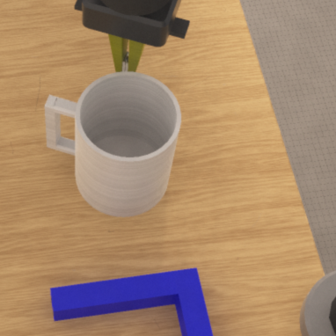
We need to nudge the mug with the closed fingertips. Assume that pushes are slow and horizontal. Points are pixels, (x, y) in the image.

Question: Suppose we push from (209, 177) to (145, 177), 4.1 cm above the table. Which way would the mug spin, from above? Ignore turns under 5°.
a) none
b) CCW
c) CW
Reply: c
